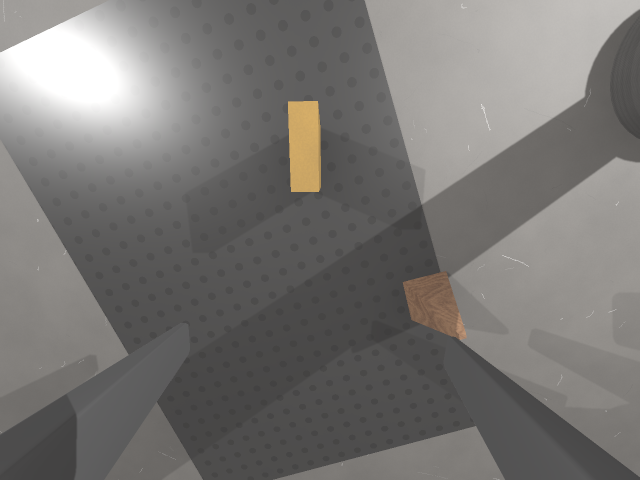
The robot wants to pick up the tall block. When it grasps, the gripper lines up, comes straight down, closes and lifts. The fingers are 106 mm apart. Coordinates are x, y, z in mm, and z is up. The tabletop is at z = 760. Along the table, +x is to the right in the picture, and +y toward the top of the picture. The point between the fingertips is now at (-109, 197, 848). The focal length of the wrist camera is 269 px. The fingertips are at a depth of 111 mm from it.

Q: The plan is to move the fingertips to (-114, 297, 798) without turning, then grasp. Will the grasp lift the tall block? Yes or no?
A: Yes
